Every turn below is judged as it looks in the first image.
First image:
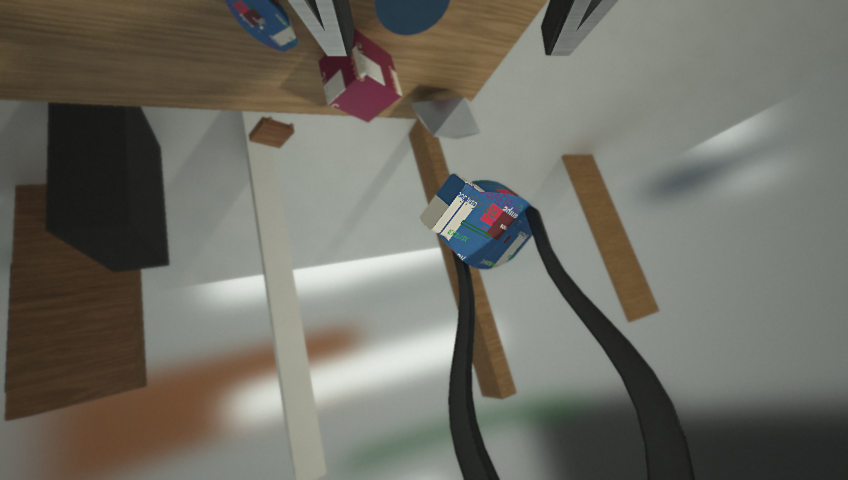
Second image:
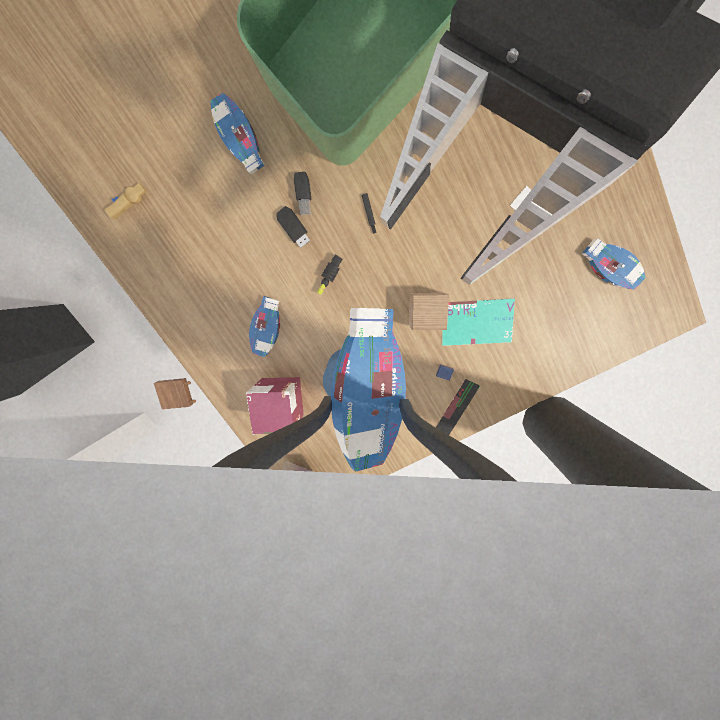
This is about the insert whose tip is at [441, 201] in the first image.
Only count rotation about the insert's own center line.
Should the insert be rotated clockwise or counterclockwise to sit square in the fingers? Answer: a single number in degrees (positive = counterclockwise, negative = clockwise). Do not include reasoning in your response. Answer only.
-32
